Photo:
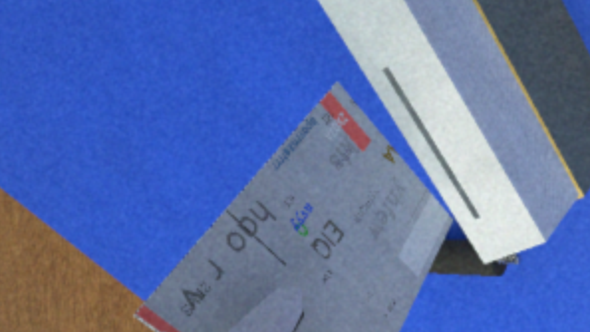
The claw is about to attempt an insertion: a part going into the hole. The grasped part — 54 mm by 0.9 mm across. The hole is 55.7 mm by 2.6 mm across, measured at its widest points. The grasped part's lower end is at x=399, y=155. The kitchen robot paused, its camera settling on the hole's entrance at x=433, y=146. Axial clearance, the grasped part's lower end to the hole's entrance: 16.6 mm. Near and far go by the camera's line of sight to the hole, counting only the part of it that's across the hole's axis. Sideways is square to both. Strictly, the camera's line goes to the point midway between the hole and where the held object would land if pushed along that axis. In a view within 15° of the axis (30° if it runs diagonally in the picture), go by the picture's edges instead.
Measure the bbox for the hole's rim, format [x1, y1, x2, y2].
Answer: [382, 66, 480, 220]
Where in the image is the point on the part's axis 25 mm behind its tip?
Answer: x=365, y=209
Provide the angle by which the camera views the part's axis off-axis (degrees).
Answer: 44
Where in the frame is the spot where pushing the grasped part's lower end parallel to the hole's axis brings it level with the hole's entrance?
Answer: x=426, y=136
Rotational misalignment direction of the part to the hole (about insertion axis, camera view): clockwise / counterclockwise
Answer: clockwise
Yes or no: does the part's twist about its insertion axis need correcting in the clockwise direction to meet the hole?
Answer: No
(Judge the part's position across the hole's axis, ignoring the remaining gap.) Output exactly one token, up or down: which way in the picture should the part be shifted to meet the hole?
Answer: down
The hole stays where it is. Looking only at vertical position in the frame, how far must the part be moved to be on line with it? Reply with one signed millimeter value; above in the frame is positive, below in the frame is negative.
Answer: -4 mm
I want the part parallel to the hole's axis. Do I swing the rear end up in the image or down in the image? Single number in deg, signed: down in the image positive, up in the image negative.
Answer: -14
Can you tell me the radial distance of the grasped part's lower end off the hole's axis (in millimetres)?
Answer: 4
